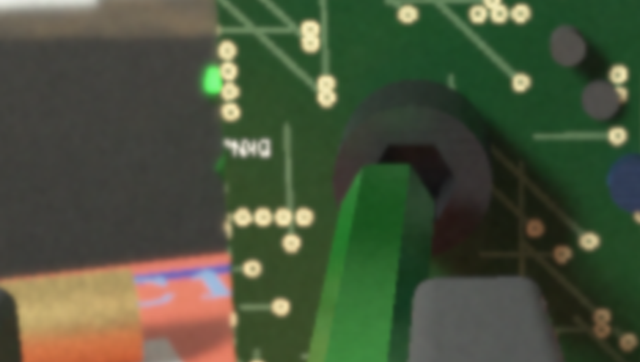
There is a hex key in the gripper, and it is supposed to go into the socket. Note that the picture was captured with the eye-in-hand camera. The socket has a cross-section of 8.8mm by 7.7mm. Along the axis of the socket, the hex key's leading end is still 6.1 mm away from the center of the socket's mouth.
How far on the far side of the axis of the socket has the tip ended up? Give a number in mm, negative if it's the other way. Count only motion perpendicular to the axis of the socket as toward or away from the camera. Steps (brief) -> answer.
Tip at (388, 201), socket at (412, 183)
Gap along the axis ≈ 6.1 mm
Pushed straight in, it lands at (391, 183)
Its miss has a component of 3.6 px away from the camera
Scale that way ≈ 10.17 px/mm
Offset = 3.6 / 10.17 = 0.4 mm
=> 0.4
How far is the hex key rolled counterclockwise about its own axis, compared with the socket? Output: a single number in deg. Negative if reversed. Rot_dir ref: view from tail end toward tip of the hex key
0
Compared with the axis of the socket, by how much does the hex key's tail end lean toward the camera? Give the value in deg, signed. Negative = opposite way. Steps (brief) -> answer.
Tip at (388, 201)
30 mm back along its center line: (371, 318)
If it were straight, that would be at (366, 312)
The difference has a component of 5.1 px away from the camera
At about 12.15 px/mm, that's 5.1 / 12.15 = 0.4 mm
Its tail end leans asin(0.4 / 30) = 1° that way, so its tip points toward the camera
=> -1
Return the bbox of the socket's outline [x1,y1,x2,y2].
[368, 144, 456, 222]
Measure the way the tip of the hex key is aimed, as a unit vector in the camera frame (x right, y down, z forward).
[0.01, -0.35, 0.94]
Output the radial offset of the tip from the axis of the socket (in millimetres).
1.9 mm
